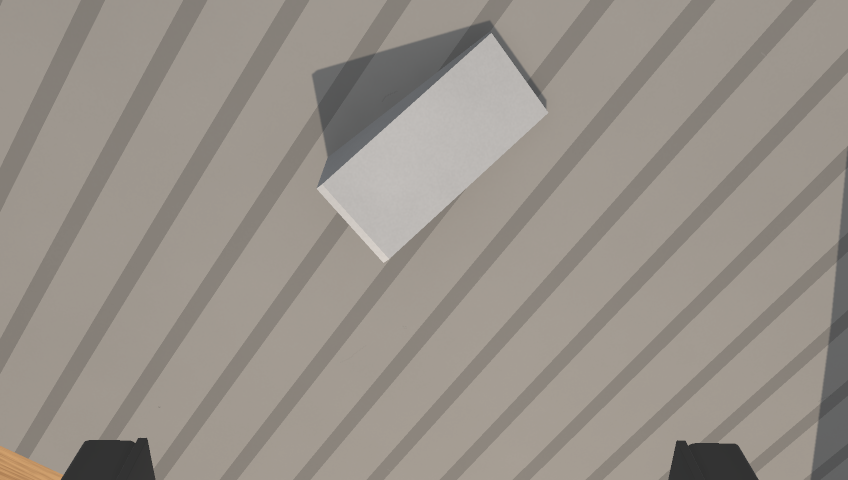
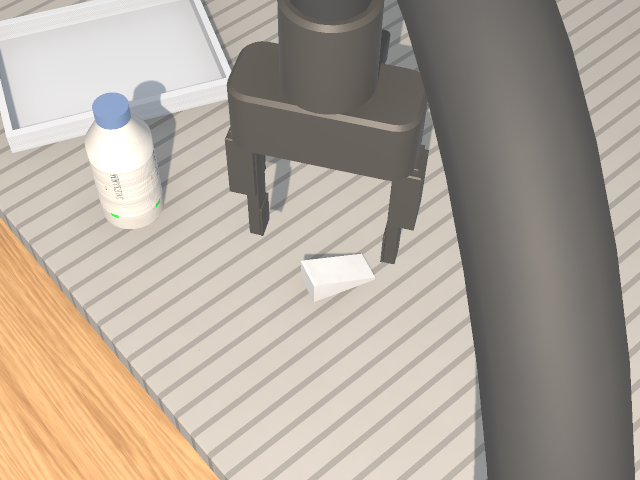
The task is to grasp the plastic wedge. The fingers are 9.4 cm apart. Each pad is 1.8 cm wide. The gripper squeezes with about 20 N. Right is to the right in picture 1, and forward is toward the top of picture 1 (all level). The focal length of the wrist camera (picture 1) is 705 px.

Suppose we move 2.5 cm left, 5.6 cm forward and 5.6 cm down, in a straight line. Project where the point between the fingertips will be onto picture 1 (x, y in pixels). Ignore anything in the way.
(298, 99)

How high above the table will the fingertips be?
4.7 cm

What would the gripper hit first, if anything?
Nothing

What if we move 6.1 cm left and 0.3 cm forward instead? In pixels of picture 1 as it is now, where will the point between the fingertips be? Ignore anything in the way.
(73, 464)

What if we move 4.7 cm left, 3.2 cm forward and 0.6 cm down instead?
(136, 309)

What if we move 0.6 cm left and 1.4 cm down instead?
(385, 427)

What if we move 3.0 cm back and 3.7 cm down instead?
(414, 459)

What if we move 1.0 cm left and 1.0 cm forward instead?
(358, 434)

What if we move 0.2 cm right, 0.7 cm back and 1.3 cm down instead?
(423, 455)
